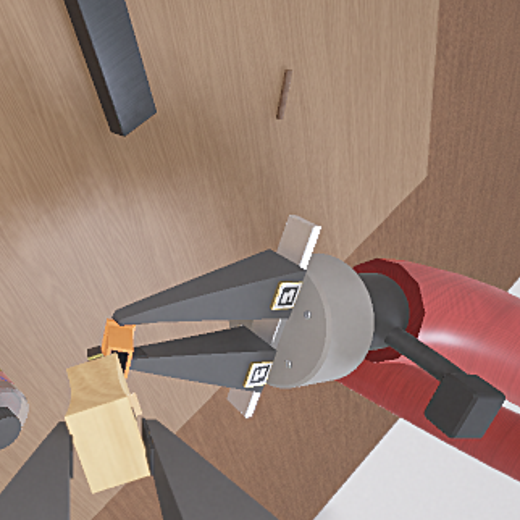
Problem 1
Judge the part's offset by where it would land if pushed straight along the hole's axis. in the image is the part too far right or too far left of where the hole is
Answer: too far left

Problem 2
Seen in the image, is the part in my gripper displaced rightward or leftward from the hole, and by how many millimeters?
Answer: Leftward, 9.8 mm

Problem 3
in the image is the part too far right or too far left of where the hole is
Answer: too far left

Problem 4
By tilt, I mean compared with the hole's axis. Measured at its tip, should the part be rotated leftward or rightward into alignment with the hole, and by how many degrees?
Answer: Rightward, 4°

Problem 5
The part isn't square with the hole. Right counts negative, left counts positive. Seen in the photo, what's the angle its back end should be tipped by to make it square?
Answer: 4°

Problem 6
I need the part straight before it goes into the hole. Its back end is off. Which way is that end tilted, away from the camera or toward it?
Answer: Toward the camera.

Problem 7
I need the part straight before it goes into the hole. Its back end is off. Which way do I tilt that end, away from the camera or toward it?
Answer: Away from the camera.

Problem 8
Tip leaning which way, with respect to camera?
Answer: Away from the camera.

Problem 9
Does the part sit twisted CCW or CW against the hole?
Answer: It sits twisted 27° CCW.

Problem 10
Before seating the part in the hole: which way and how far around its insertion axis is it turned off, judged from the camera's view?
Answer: counterclockwise 27°

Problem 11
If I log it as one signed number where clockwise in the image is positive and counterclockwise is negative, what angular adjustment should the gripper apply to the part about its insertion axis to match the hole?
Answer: 27°

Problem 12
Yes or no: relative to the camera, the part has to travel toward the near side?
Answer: No

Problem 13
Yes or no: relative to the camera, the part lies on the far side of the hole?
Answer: No

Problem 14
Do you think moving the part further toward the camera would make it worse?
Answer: Yes

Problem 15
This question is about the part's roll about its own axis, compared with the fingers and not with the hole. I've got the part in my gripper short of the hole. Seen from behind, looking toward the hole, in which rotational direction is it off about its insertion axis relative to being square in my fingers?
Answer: Counter-clockwise
